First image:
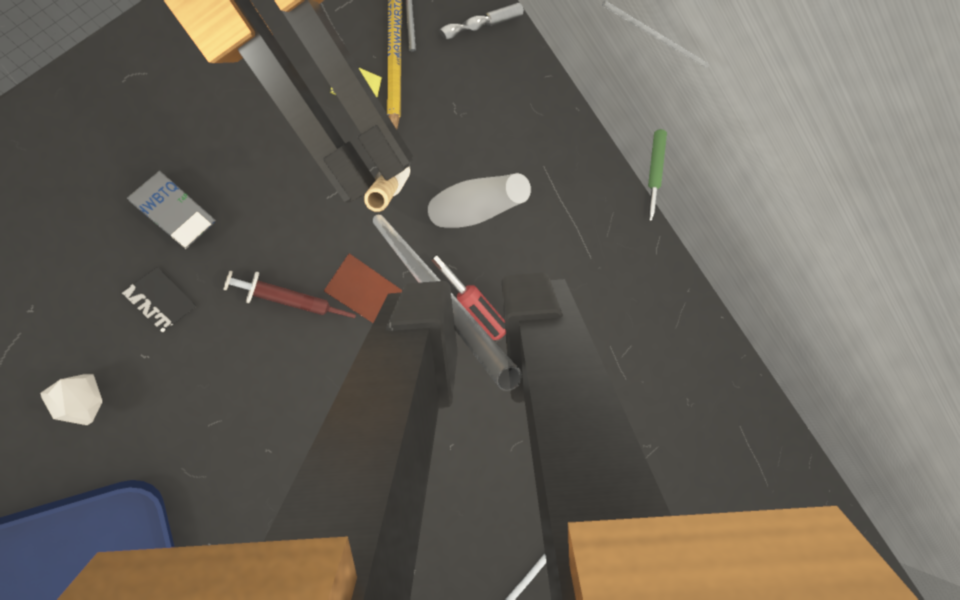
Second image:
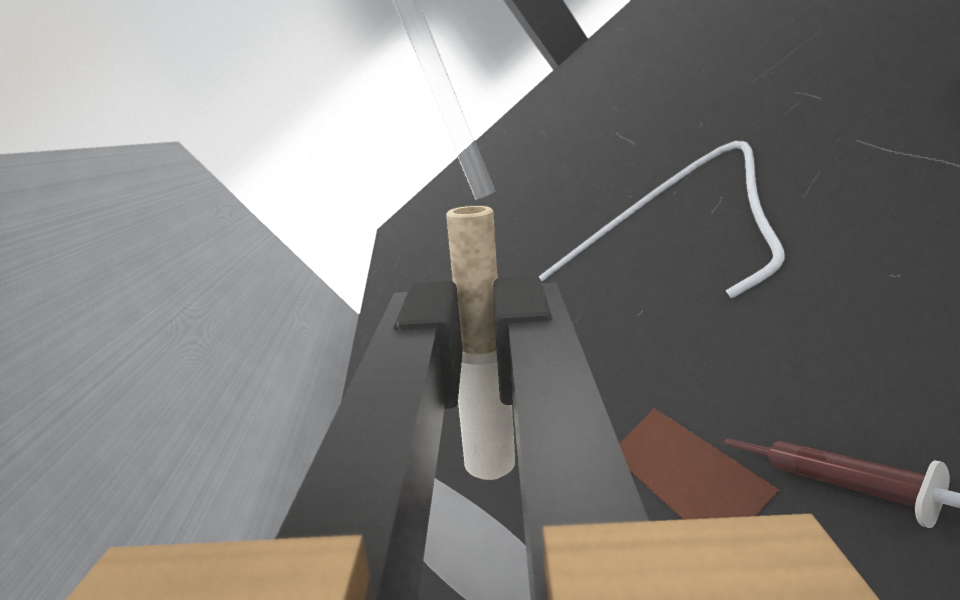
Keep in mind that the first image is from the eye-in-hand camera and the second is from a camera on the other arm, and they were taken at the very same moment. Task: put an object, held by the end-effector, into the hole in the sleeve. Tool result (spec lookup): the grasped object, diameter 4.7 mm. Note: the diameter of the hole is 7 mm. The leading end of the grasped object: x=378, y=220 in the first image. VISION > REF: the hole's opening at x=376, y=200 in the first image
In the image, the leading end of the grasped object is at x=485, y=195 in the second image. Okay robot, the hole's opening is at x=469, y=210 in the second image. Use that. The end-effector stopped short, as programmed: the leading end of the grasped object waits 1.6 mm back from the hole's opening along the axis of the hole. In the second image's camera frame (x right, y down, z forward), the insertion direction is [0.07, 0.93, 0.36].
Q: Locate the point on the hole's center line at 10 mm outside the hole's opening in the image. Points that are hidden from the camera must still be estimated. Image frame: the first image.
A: x=371, y=206

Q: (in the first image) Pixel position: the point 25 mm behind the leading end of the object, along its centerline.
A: x=389, y=233

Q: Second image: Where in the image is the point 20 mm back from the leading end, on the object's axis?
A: x=449, y=106

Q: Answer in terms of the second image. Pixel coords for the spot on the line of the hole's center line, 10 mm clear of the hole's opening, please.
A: x=465, y=161

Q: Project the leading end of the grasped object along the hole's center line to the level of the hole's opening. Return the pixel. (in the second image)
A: x=486, y=202

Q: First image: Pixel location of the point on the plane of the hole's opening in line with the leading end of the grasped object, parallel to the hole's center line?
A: x=379, y=219

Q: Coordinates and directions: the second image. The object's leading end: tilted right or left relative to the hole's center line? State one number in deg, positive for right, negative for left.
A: 18.6

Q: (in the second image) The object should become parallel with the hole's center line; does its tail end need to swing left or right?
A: right

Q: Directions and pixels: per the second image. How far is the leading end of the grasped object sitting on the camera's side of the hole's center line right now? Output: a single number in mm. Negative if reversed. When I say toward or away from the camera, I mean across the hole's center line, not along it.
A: -7.2

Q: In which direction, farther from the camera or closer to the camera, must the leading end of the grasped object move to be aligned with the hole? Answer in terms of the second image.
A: closer

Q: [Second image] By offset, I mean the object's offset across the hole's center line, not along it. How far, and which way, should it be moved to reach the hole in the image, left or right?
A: 3.6 mm left

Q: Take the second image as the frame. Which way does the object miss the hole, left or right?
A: right

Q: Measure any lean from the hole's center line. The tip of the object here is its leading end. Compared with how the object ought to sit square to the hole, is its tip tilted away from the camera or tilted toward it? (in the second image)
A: Toward it
